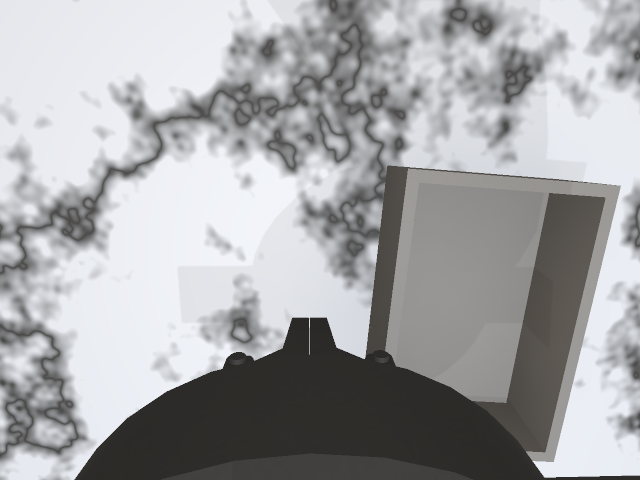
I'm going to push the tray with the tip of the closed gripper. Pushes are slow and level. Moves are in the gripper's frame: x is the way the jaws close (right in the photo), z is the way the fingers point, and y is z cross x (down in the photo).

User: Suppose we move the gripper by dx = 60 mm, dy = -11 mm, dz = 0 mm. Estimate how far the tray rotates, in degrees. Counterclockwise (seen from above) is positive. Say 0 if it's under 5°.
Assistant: 0

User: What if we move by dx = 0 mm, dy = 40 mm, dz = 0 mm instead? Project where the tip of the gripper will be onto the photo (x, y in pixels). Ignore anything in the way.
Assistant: (310, 437)

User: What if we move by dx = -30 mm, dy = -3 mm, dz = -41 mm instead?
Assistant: (197, 407)

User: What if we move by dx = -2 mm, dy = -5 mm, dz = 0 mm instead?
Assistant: (304, 331)

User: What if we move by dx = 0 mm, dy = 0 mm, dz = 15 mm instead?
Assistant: (309, 325)
